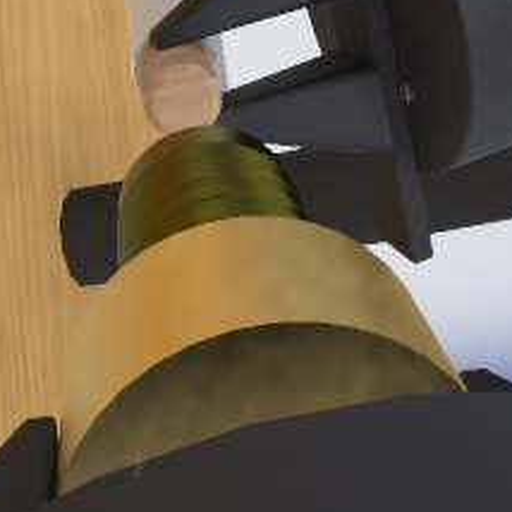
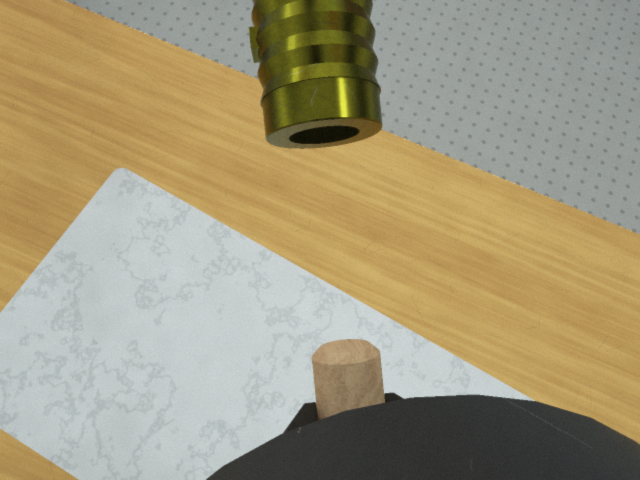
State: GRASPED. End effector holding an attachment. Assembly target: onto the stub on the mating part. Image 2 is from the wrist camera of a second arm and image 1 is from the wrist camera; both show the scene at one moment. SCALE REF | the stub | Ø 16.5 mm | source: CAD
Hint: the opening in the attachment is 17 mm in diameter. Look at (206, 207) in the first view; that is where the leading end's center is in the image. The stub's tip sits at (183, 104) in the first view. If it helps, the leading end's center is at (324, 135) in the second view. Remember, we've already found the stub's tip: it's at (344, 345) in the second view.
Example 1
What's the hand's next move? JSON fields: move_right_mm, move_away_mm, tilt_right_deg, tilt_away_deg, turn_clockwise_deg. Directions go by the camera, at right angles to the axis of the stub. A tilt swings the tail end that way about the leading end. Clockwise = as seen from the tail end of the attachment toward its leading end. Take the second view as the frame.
{"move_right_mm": 0.0, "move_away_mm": -0.2, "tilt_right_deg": 0, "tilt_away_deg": 0, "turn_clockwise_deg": 0}
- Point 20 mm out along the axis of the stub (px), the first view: (191, 138)
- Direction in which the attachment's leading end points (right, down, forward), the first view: [-0.09, -0.26, 0.96]
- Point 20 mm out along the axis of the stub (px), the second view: (336, 263)
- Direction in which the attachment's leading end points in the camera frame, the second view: [0.10, 0.99, 0.03]
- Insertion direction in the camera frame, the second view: [0.10, 0.99, 0.03]
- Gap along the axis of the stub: 50.5 mm
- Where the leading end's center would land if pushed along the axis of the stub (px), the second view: (344, 345)
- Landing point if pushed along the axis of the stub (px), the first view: (182, 104)
